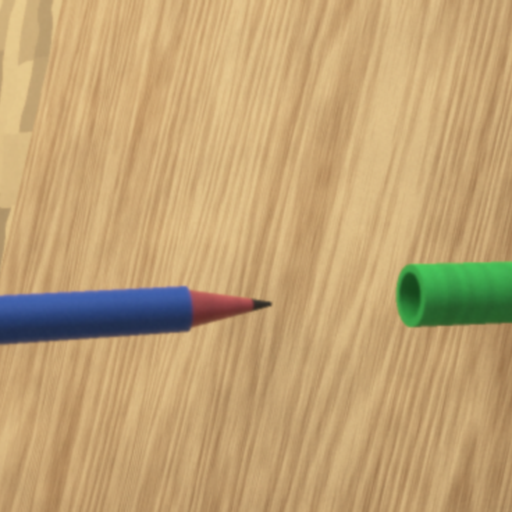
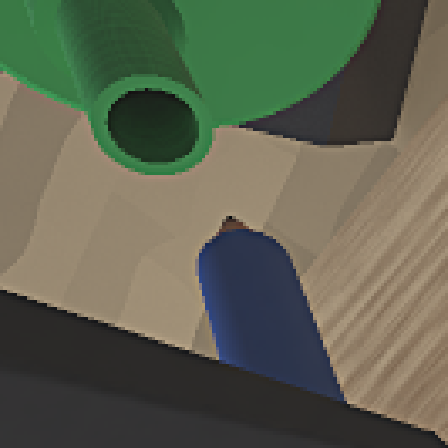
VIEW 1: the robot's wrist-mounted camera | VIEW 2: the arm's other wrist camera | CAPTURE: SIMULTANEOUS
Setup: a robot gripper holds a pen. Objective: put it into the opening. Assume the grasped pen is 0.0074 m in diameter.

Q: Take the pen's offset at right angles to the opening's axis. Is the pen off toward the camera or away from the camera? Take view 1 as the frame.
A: away from the camera
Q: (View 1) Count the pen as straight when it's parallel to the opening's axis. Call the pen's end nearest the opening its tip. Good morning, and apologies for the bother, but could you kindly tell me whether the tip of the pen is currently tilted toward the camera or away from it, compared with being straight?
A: Away
